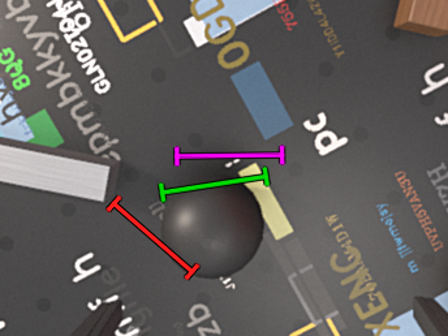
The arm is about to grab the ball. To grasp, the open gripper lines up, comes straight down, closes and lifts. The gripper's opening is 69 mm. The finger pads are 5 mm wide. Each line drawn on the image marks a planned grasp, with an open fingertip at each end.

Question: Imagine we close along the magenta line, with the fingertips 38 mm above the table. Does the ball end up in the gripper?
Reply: No.
